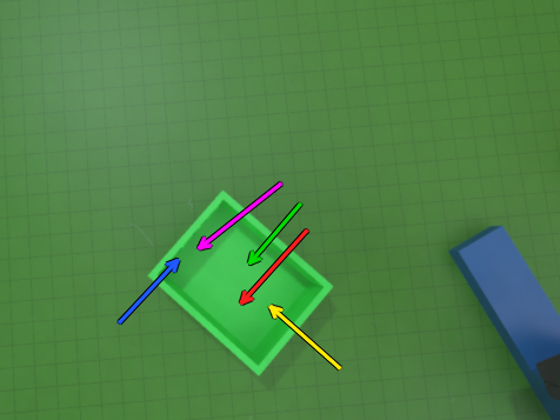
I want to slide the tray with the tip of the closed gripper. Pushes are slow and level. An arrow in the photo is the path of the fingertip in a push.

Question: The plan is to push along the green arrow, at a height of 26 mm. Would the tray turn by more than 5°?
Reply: No.
